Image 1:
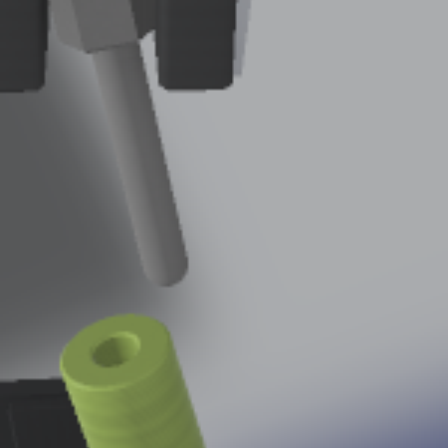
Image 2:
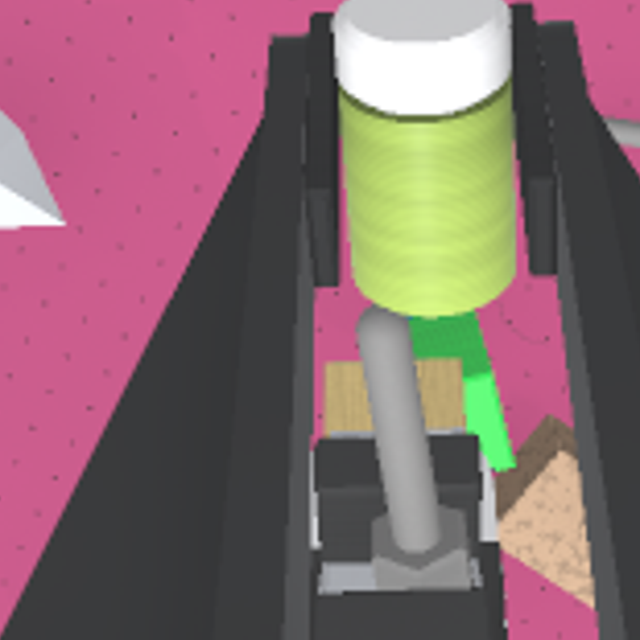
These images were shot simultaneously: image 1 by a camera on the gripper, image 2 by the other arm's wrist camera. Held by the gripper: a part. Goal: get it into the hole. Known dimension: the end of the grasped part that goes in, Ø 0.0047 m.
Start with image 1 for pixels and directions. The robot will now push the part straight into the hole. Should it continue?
Not yet. Swing the part's tail end 4 degrees left and 4 degrees to the near side, pivoting on its tip. Shift the part 8 mm left and 6 mm to the far side. Then guide it straight in.
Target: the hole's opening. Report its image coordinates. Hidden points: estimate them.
(114, 349)
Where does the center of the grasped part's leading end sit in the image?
(169, 282)
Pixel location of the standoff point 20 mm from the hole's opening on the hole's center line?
(65, 204)
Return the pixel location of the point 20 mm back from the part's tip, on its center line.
(130, 111)
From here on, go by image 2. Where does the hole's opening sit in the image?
(434, 268)
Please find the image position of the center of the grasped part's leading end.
(379, 309)
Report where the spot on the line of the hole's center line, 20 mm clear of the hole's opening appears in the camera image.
(444, 457)
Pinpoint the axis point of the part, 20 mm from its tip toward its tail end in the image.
(407, 471)
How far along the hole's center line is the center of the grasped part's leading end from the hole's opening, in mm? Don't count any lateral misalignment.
11 mm
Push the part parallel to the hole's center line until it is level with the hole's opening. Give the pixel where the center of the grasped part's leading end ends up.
(372, 208)
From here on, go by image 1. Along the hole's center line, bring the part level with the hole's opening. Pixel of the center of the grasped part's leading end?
(193, 360)
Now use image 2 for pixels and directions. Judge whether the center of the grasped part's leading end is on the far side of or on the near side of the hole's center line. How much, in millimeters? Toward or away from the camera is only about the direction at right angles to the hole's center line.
far side, 9 mm
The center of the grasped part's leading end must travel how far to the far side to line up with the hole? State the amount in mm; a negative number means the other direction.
-9
